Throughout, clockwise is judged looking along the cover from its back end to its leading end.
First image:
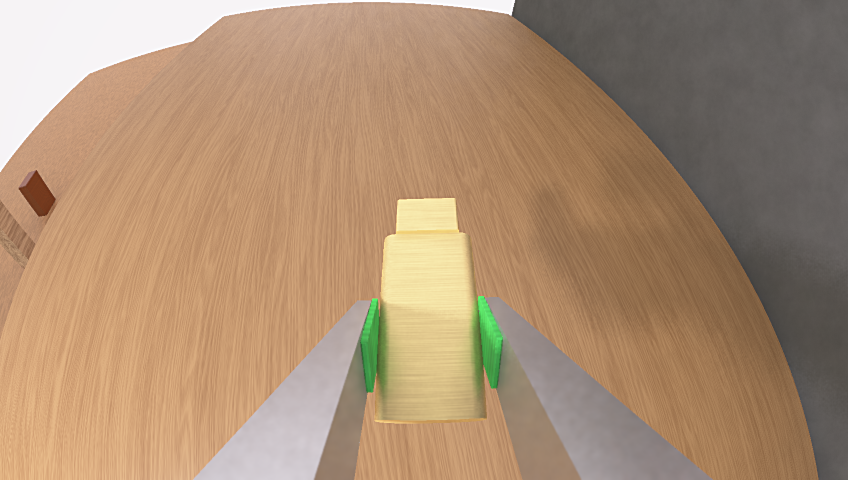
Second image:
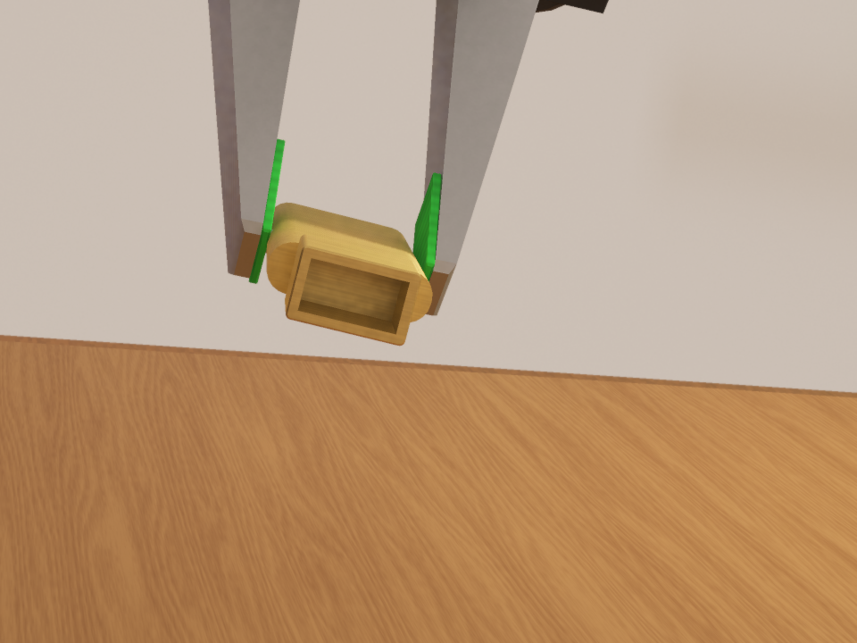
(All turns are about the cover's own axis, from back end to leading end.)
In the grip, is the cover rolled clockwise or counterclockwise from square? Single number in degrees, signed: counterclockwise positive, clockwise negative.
+2

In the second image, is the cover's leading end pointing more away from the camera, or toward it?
Toward
